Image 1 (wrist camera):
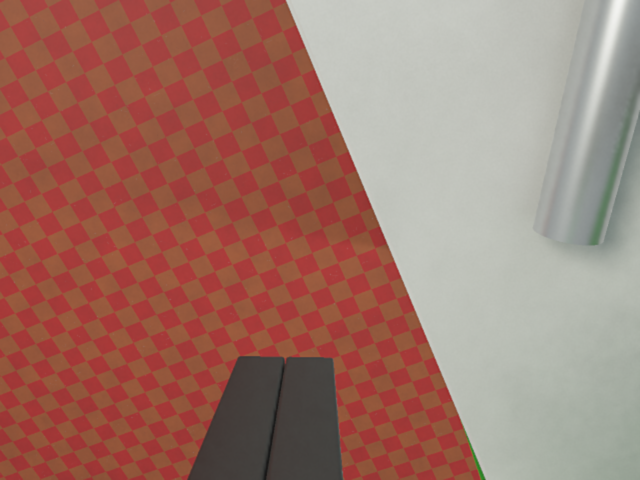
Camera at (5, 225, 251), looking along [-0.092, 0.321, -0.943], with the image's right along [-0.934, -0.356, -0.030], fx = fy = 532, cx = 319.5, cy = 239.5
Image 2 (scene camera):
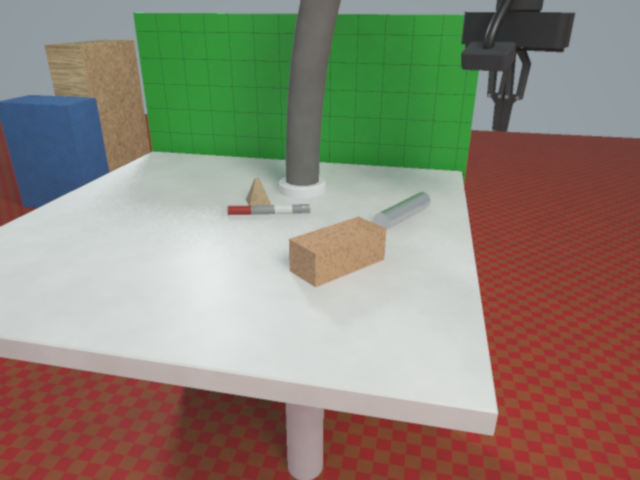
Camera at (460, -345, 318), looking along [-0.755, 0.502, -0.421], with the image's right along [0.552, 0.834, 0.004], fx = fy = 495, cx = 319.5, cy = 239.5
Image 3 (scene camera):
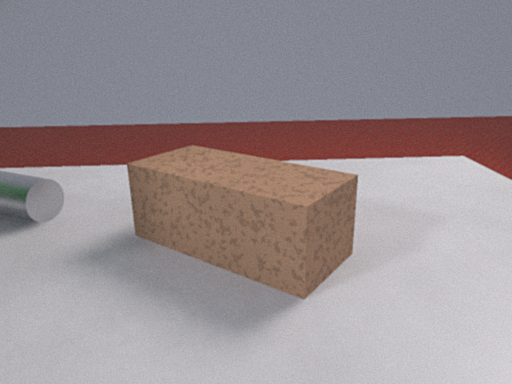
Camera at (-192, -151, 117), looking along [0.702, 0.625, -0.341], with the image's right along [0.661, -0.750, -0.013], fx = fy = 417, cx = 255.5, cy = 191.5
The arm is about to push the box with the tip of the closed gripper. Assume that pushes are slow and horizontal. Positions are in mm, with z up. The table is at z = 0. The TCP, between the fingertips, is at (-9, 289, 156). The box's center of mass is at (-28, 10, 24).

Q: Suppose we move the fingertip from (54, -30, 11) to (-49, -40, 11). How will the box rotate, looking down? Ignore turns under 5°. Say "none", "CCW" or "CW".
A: CW
